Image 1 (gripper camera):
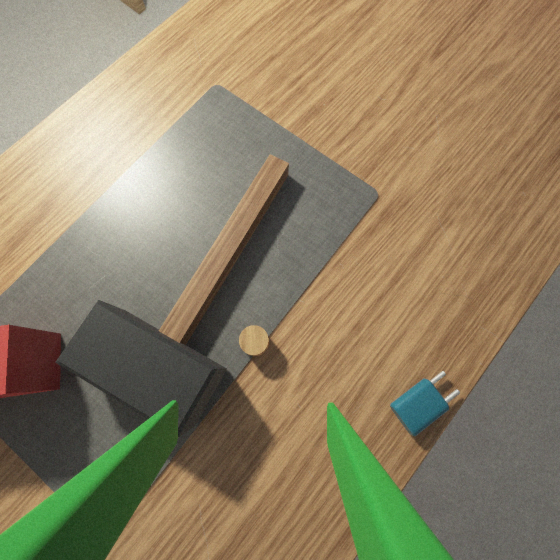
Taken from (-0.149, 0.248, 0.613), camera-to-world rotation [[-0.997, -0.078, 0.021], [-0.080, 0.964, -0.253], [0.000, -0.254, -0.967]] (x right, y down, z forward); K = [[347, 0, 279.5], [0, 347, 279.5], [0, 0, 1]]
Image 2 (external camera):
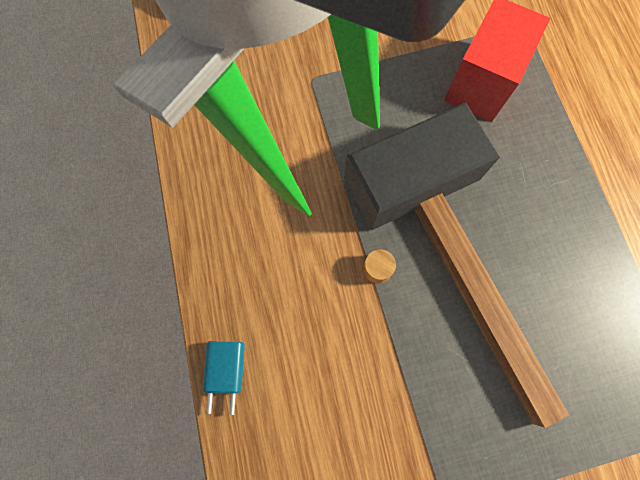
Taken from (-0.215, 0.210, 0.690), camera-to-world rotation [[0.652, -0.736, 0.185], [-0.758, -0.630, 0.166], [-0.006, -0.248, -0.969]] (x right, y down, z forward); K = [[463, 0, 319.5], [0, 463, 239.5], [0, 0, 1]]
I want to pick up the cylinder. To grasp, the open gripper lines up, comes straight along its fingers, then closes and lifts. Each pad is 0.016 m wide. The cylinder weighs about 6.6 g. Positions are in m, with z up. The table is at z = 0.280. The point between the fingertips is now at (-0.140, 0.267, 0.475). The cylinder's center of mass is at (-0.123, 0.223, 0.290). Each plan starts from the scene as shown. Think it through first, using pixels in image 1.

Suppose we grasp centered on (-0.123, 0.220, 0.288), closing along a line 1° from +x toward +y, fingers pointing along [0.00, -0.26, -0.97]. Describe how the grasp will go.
Open fingertips: (225, 336) and (284, 340)
Their height above the table: 0.008 m
Way in: clear.
The fingers overlap it by 0.015 m from their tips.
Width at the pads: 0.025 m
Once gripped, the pads press on it head-on.
Weight: about 6.6 g
Center of mass: (254, 340)
The pads can hold that.
Answer: It's held firmly, and lifts cleanly.

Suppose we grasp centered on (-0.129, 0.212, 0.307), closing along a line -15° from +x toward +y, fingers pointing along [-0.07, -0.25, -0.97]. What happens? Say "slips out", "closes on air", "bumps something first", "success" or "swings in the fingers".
Open fingertips: (232, 317) and (291, 338)
Their height above the table: 0.027 m
Way in: clear.
Between the pads: nothing. They close 0.004 m short of it.
Answer: closes on air
